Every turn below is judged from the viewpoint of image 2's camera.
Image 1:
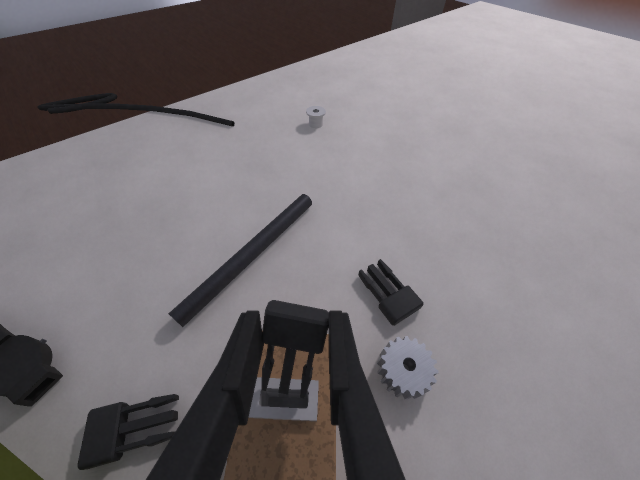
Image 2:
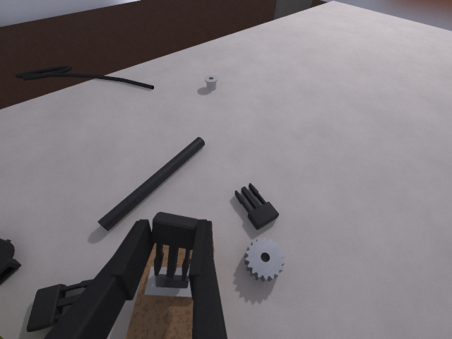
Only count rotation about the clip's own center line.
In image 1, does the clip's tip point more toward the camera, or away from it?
Away

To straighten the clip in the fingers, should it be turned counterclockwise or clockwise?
Counterclockwise

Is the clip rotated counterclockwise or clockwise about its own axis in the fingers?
Clockwise
